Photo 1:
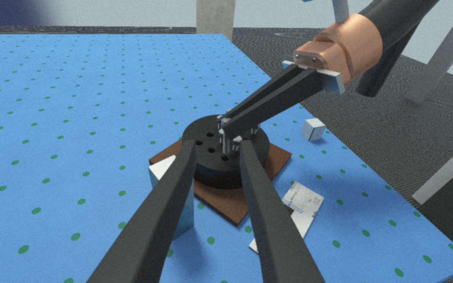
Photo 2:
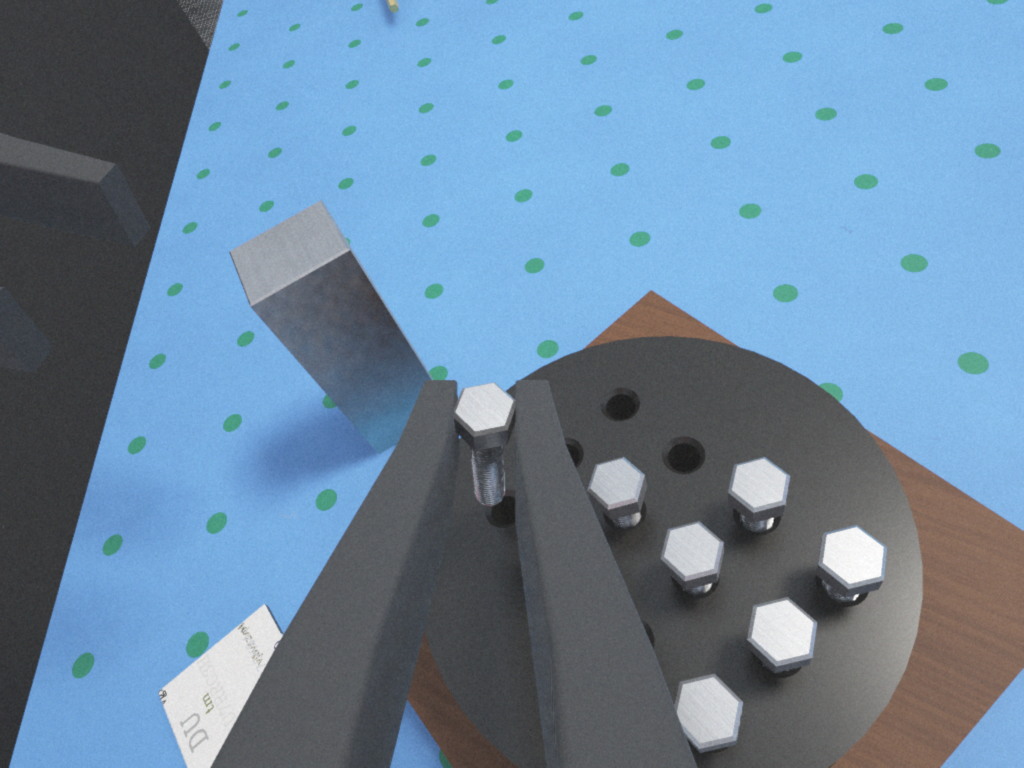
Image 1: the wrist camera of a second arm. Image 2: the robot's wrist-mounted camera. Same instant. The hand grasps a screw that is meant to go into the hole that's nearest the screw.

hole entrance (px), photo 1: (225, 157)
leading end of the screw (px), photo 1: (226, 152)
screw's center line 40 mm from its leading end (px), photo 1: (227, 122)
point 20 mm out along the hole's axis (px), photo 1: (226, 146)
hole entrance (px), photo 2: (504, 508)
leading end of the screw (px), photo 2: (489, 492)
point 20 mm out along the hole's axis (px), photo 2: (484, 476)
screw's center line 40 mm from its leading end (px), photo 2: (484, 414)
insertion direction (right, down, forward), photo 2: [0.25, 0.54, 0.80]
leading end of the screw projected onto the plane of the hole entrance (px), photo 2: (500, 508)
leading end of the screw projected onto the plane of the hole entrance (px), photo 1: (225, 158)
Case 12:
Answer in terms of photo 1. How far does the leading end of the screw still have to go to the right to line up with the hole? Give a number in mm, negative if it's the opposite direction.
-0.4
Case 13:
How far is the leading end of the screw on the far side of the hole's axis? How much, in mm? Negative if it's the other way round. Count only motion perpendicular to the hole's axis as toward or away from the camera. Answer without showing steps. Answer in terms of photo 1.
-1.2
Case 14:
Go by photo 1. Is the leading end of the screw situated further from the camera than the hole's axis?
no
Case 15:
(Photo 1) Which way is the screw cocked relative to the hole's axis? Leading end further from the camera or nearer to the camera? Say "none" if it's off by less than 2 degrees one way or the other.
nearer
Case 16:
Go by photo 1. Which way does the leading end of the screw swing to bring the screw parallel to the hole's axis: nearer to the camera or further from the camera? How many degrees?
further, 14 degrees
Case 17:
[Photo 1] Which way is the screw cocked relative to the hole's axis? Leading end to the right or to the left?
right
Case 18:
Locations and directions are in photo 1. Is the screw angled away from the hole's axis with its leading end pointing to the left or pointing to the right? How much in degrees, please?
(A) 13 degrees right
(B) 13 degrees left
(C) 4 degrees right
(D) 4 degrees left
C
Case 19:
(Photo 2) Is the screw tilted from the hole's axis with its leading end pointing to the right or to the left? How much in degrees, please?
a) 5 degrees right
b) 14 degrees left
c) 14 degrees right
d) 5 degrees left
b
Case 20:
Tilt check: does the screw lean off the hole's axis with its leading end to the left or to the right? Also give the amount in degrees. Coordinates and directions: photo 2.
left, 14 degrees
